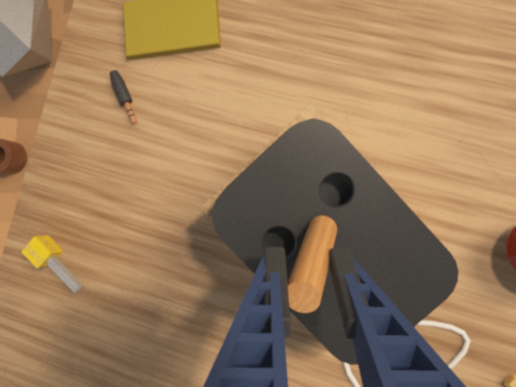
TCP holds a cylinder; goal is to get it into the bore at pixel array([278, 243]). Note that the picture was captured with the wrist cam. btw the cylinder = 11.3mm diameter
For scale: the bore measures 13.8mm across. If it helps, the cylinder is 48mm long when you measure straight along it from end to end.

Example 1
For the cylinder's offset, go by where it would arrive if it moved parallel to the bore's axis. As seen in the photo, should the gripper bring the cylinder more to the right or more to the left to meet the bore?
It should bring it more to the left.

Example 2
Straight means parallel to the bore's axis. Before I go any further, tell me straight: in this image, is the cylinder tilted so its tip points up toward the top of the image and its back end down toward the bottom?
Yes

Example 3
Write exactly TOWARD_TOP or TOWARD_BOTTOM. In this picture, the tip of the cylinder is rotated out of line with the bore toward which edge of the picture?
TOWARD_TOP

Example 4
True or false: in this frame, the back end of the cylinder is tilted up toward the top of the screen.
False

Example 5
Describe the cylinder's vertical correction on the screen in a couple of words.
Move it down

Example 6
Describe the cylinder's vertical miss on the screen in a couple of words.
Too far up

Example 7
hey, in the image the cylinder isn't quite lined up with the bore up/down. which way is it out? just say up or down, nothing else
up

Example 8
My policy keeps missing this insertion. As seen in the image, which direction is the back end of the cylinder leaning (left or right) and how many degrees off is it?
Left, 14.5 degrees
